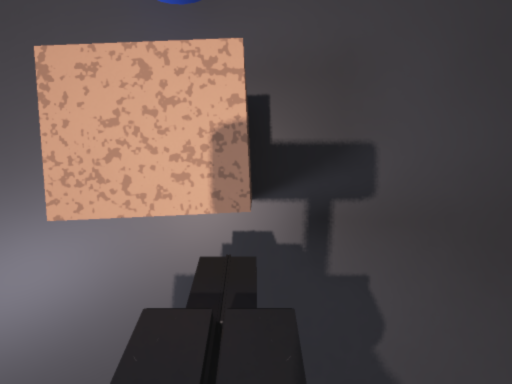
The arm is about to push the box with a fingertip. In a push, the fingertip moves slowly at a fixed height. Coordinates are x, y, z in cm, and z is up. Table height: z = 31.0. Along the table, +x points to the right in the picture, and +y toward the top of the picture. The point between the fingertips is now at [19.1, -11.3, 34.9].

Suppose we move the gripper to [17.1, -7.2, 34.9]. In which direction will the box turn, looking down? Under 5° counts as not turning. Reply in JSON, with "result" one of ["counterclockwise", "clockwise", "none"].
{"result": "none"}

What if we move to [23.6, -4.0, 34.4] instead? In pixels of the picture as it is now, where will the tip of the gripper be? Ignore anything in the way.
[332, 100]
